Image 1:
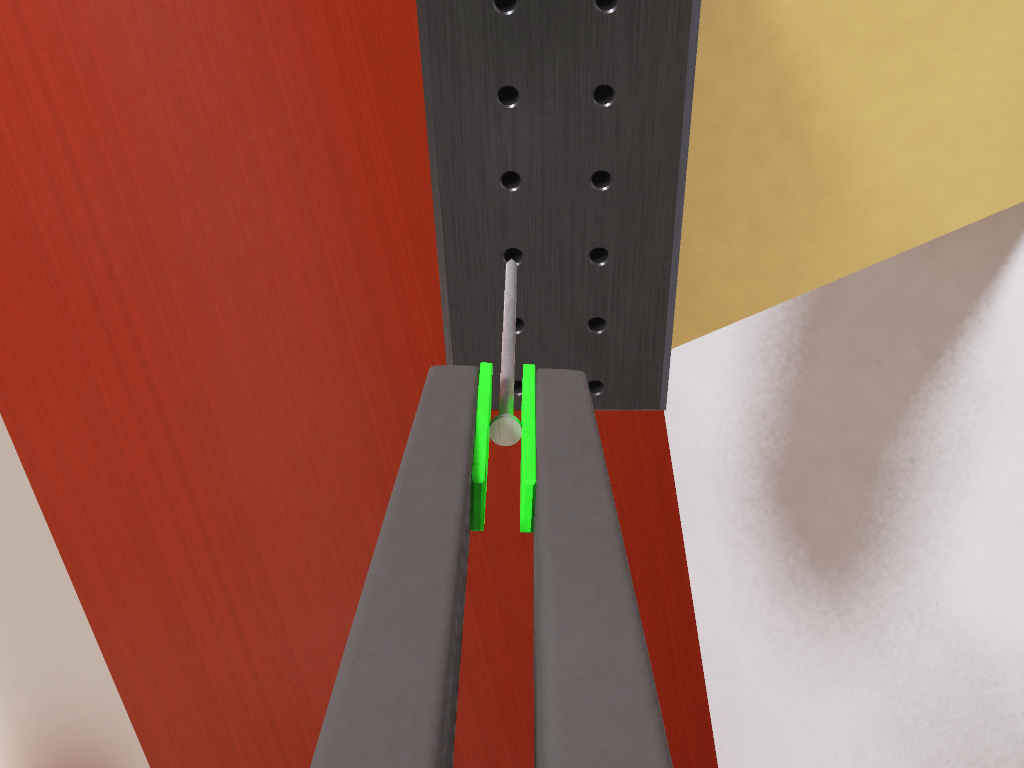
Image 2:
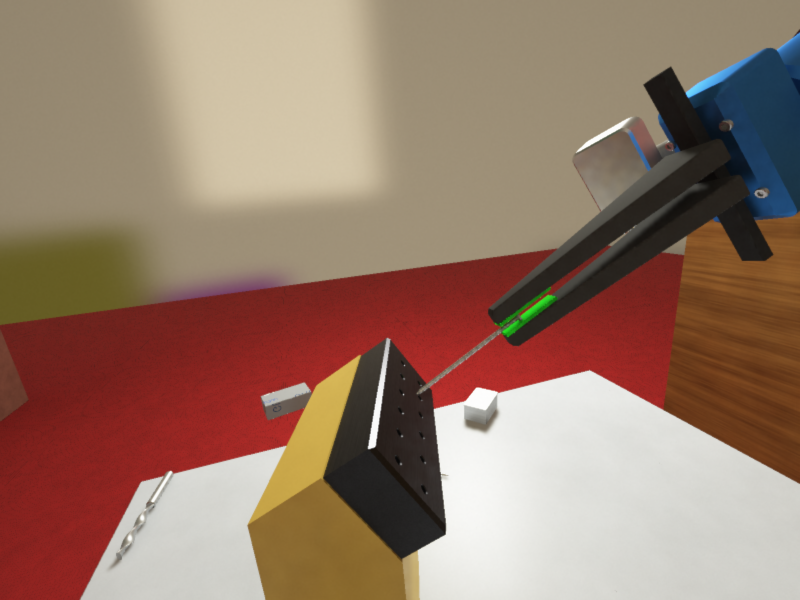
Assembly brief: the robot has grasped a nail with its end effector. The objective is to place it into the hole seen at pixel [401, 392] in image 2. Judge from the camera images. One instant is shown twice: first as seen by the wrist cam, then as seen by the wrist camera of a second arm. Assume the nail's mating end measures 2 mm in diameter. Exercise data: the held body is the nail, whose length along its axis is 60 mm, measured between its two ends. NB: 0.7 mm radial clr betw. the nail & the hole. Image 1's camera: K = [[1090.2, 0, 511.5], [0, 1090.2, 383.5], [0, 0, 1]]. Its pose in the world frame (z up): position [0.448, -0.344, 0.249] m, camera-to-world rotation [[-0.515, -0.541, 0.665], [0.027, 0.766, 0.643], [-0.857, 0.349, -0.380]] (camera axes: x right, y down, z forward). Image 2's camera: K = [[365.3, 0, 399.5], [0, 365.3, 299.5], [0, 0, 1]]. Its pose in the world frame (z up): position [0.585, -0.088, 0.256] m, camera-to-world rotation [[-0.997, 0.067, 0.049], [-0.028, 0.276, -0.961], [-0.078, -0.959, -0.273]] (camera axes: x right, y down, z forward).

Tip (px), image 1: (511, 259)
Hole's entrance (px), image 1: (510, 181)
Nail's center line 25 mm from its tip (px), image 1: (509, 319)
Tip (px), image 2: (415, 394)
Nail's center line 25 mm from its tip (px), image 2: (459, 361)
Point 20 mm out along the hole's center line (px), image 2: (434, 370)
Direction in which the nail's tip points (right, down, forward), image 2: [-0.80, 0.60, -0.01]
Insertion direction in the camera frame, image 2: [-0.80, 0.58, 0.19]
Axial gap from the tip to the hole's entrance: 8.5 mm
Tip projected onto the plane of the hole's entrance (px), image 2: (401, 404)
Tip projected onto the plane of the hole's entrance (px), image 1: (513, 233)
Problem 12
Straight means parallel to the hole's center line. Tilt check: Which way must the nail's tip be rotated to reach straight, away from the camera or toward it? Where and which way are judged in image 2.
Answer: The tip must be rotated 11° away from the camera.
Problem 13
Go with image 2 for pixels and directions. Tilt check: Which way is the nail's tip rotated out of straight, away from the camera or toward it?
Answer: The tip is rotated 11° toward the camera.
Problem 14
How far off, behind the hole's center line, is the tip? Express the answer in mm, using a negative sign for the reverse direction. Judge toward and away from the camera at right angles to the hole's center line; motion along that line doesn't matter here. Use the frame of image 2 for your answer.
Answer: -9.8
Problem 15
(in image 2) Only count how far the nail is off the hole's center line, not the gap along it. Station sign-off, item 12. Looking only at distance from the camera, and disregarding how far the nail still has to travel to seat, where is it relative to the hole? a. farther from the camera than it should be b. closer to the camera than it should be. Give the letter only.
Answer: b
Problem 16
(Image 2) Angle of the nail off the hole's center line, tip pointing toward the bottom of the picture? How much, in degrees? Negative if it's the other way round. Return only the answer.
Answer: +4
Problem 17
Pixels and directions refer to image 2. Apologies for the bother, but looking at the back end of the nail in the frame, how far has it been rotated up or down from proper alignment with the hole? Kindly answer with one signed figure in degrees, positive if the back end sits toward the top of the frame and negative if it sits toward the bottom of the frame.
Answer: +4°
